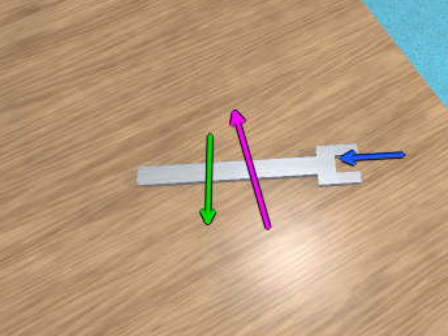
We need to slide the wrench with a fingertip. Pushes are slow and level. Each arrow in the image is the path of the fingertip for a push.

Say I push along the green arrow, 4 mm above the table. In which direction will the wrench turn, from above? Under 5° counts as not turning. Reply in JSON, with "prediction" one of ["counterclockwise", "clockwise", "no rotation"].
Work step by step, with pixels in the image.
The push goes from (210, 136) to (207, 222).
In the image, it goes mostly down.
The center of mass is at (259, 170).
The push's line passes left of the center of mass.
Pushing down, left of the center of mass, turns it counterclockwise.
Answer: {"prediction": "counterclockwise"}
